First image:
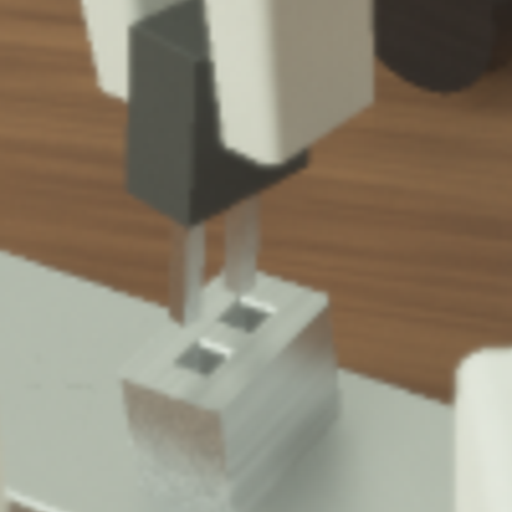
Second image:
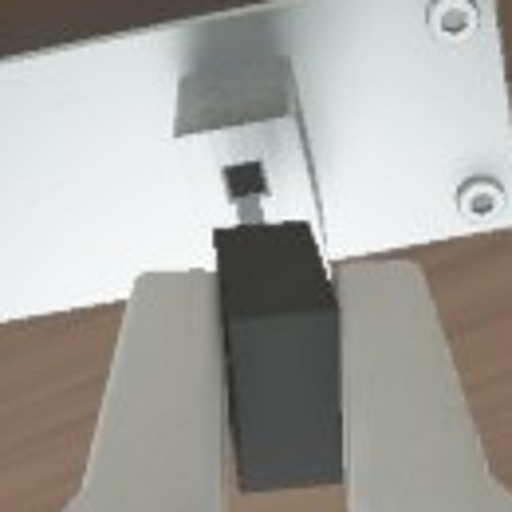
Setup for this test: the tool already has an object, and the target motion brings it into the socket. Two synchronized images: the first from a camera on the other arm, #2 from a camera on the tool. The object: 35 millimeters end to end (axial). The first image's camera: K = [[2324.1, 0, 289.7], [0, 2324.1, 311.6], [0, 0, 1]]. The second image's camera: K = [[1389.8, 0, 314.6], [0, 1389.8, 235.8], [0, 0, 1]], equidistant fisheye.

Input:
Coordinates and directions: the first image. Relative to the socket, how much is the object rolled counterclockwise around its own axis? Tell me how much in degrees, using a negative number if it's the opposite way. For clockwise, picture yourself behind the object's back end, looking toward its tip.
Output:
-10

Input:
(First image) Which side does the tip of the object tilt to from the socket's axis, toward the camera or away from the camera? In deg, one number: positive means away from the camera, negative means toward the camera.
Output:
-1

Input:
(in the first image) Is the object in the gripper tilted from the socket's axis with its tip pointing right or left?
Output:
left

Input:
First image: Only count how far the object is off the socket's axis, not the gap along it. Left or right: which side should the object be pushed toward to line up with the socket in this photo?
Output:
right

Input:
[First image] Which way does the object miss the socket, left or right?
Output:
left

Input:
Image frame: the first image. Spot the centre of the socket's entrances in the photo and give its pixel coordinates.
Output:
[225, 335]

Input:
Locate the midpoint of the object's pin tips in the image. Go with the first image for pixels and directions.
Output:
[212, 302]

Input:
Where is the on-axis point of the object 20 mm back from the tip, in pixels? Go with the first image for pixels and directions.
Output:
[219, 140]

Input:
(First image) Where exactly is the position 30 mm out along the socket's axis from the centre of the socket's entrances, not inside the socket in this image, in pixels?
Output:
[189, 97]

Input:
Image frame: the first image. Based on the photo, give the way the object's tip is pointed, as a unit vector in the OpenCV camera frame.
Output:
[-0.06, 0.81, 0.59]

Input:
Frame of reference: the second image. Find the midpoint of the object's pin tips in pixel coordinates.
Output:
[250, 242]

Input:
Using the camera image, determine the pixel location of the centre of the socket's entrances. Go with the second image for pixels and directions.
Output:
[253, 214]

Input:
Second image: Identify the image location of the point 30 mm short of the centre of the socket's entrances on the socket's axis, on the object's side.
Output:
[256, 381]

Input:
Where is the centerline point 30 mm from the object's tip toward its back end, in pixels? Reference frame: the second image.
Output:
[282, 379]

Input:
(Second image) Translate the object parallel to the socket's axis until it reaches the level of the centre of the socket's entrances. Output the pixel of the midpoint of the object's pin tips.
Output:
[249, 220]

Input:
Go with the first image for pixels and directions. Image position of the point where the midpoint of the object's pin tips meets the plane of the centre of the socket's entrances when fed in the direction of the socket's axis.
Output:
[217, 337]
